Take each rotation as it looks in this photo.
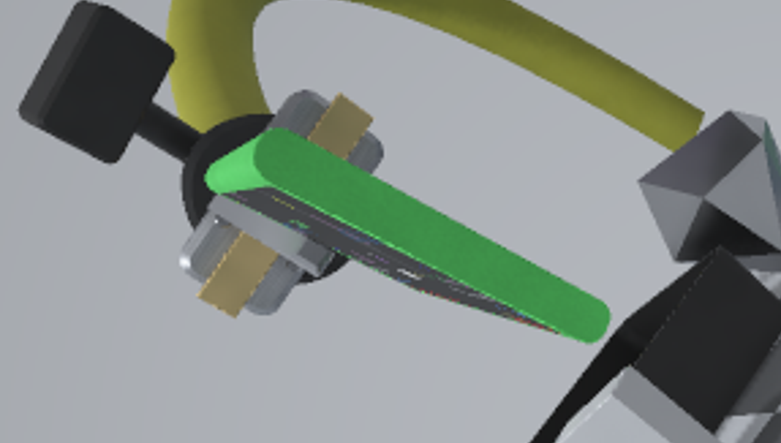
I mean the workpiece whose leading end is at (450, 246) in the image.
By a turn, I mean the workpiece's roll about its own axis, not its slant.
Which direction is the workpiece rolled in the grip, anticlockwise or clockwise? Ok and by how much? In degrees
8 degrees anticlockwise
